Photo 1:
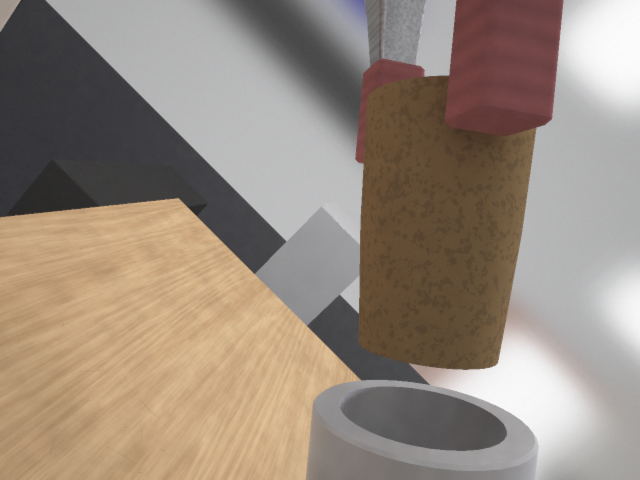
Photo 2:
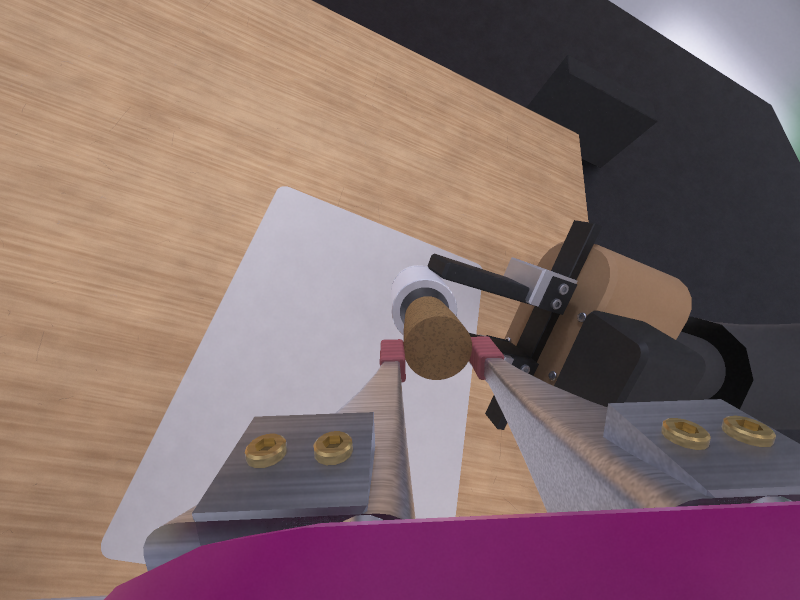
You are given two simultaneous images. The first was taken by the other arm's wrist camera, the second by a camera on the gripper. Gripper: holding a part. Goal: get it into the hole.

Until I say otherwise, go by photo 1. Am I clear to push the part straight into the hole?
Yes. It's lined up and straight, so guide it straight in.

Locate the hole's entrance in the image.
[420, 413]

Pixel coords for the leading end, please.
[426, 349]

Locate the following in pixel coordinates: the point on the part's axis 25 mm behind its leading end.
[444, 158]

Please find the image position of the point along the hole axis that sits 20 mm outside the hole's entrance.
[434, 260]

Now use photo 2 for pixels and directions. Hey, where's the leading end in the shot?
[426, 317]

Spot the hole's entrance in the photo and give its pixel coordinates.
[424, 311]

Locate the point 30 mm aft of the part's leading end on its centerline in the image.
[437, 346]

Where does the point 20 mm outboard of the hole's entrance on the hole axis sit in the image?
[430, 327]

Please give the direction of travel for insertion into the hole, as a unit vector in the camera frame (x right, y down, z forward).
[-0.03, -0.26, 0.97]

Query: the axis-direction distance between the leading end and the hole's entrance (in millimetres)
8 mm

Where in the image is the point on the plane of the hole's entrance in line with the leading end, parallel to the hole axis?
[424, 311]

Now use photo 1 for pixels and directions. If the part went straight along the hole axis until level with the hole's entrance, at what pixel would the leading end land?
[420, 413]
